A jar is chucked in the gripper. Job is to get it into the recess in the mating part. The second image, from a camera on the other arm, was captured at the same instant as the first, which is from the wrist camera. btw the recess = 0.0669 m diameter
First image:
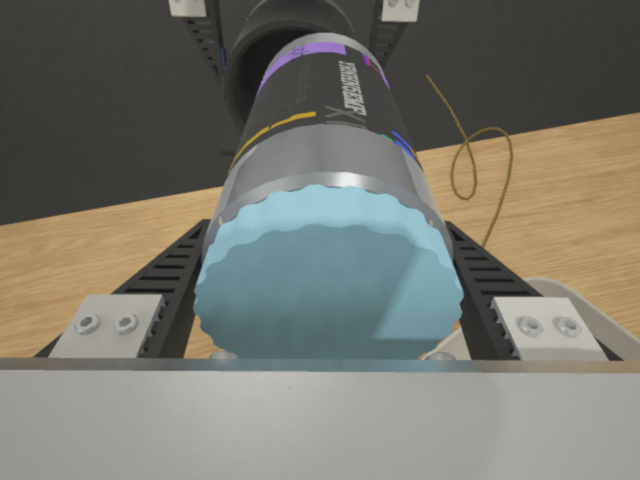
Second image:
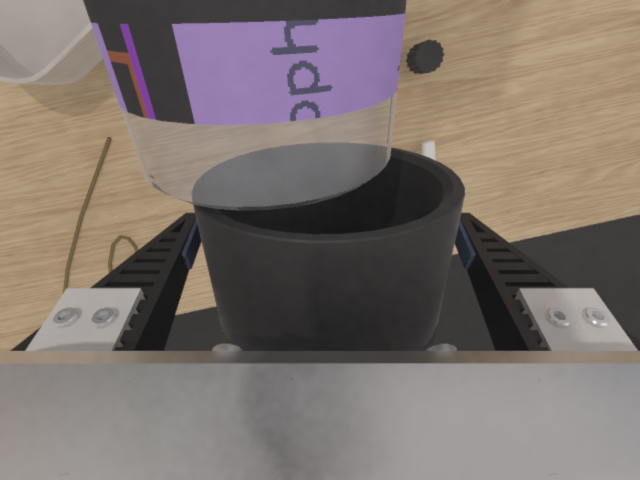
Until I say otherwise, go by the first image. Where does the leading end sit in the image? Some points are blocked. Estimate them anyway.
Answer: (324, 103)
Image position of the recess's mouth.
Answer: (295, 100)
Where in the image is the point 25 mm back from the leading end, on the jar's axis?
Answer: (324, 124)
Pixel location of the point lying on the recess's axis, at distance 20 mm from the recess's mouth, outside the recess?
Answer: (292, 119)
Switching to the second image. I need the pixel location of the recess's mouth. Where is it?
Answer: (326, 175)
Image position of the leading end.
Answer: (271, 155)
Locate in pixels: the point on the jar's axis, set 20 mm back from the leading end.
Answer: (262, 77)
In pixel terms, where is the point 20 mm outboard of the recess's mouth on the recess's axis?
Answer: (326, 103)
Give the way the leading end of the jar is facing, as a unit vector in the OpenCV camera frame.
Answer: [0.02, 0.82, 0.58]
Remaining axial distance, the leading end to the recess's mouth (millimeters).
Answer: 7.0 mm
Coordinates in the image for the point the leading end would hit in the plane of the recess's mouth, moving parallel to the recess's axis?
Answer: (273, 178)
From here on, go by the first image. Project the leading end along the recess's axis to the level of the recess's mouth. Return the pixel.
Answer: (323, 97)
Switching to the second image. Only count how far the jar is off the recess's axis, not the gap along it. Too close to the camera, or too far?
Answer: Too close.
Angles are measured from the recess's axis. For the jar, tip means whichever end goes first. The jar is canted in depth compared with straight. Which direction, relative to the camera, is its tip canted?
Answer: Away from the camera
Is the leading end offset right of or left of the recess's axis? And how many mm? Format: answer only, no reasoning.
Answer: 15.7 mm left
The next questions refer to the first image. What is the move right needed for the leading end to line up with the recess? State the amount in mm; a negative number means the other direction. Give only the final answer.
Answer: -15.5
